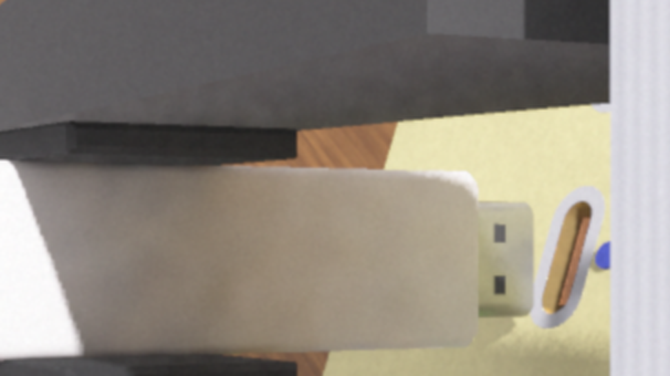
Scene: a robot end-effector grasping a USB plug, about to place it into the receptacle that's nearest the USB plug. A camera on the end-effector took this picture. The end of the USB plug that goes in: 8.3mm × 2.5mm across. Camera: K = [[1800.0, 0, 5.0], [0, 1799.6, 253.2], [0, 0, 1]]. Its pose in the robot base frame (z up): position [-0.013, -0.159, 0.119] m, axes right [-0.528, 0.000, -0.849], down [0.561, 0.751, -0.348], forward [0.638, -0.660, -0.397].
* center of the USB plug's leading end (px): [524, 259]
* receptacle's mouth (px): [567, 257]
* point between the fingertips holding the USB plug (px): [70, 259]
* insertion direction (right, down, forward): [0.85, 0.35, 0.40]
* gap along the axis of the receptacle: 3 mm
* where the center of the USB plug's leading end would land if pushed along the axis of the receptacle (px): [551, 272]
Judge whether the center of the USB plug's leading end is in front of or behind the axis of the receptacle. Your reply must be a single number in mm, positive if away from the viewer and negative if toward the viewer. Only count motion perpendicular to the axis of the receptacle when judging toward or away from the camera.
+1
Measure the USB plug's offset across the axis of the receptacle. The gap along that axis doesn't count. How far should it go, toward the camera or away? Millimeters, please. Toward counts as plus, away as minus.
+1 mm
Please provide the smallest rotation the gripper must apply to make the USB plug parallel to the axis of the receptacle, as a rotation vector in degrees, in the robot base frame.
[16, -13, 0]
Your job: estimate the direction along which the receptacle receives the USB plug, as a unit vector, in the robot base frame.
[0.00, 0.00, -1.00]
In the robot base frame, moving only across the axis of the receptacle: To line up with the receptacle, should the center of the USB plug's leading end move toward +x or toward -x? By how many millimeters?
-x, 2 mm
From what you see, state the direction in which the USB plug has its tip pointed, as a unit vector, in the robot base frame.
[-0.21, -0.27, -0.94]
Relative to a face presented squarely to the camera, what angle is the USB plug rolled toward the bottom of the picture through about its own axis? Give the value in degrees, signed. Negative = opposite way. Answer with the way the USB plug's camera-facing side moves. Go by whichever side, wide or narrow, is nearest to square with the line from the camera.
0
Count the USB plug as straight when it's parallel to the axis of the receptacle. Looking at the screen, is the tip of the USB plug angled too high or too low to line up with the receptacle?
Too high
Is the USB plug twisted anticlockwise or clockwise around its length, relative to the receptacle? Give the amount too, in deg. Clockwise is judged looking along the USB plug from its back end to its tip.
clockwise, 1 deg
